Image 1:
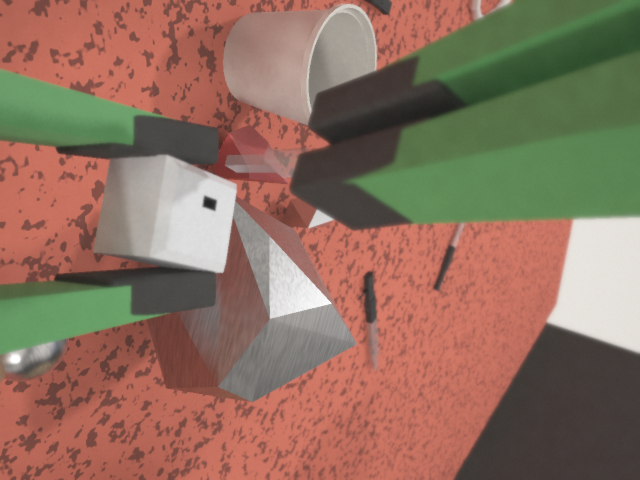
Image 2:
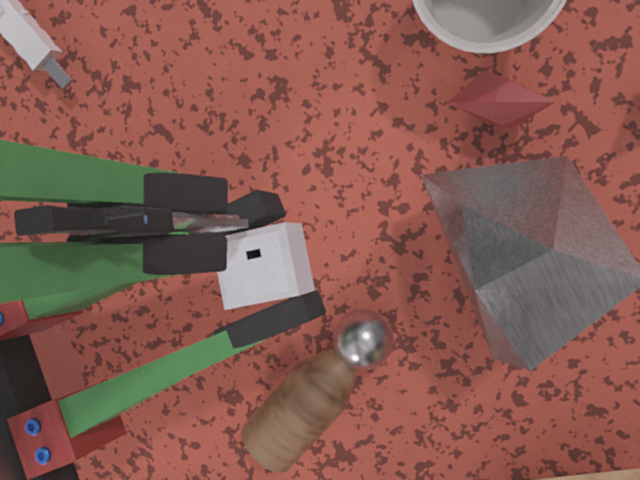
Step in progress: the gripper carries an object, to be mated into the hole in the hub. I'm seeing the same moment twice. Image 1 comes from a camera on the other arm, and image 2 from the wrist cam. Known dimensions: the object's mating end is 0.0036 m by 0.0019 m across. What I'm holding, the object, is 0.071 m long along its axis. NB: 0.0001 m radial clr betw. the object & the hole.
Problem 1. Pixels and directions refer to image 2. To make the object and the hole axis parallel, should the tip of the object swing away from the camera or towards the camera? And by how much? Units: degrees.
0 degrees
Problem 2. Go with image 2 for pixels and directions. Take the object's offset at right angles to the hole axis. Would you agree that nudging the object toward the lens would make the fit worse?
No
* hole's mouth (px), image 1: (209, 203)
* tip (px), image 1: (231, 163)
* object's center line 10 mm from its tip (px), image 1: (276, 163)
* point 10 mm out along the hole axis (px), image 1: (253, 203)
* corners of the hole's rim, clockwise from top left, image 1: (203, 195), (217, 199), (215, 211), (202, 206)
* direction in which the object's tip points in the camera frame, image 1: [-0.85, -0.05, 0.53]
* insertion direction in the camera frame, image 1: [-0.85, -0.03, 0.53]
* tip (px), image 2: (241, 224)
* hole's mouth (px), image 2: (253, 254)
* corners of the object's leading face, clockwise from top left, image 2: (234, 220), (247, 219), (248, 227), (234, 229)
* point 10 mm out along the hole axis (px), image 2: (238, 255)
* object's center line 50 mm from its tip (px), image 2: (125, 222)
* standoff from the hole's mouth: 3.8 mm
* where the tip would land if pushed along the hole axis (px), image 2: (247, 224)
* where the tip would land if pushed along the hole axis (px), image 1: (215, 164)
